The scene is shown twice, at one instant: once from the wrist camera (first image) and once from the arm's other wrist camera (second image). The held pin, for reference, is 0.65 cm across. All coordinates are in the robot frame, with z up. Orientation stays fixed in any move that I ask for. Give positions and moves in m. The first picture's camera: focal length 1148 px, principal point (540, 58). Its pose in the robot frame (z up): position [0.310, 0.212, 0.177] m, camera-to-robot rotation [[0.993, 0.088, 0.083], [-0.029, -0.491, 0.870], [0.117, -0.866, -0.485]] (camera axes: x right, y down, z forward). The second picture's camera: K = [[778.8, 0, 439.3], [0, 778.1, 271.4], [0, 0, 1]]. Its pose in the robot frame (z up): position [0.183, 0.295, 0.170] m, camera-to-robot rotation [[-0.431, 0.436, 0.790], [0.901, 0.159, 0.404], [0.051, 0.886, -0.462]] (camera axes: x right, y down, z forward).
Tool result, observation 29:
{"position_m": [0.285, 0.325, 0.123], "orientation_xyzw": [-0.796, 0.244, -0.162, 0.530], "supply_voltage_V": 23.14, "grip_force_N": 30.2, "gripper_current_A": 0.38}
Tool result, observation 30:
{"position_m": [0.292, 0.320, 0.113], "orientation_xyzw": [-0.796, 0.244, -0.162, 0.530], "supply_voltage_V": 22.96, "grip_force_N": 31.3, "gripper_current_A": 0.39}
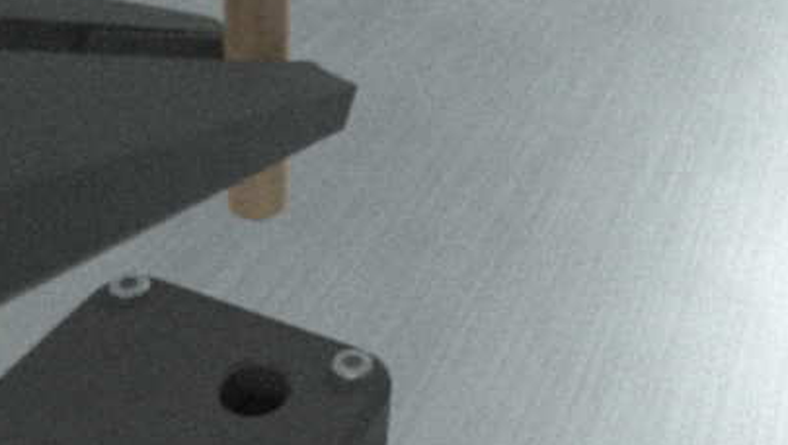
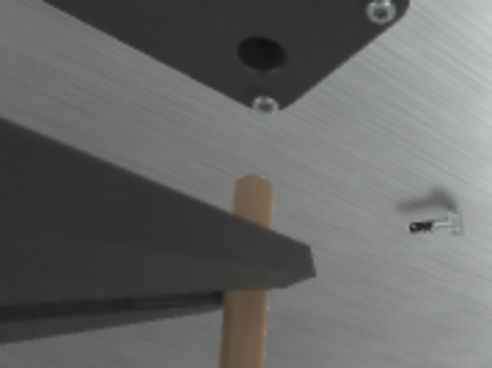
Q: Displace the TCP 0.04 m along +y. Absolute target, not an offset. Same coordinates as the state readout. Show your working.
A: Now at [0.292, 0.320, 0.113]
Move by [0.000, 0.040, 0.000]
x: 0.292 + 0.000 = 0.292
y: 0.320 + 0.040 = 0.360
z: 0.113 + 0.000 = 0.113
Answer: [0.292, 0.360, 0.113]
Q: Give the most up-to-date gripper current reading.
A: 0.39 A
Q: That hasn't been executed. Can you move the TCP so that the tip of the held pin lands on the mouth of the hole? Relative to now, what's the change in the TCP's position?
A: [0.000, -0.001, -0.027]
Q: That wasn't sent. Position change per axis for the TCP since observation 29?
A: [0.007, -0.005, -0.010]
